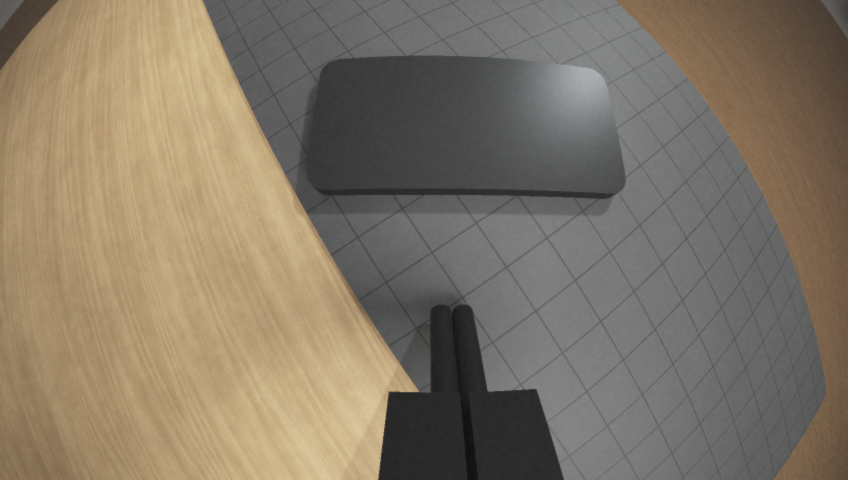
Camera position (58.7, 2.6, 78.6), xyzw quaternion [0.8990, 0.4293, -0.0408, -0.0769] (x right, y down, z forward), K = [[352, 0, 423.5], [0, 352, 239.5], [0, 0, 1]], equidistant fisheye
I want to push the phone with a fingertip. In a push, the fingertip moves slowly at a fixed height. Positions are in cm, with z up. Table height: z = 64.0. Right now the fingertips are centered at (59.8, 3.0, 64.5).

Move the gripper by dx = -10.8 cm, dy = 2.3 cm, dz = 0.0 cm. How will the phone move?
It slides, and turns clockwise by about 30° (seen from above).
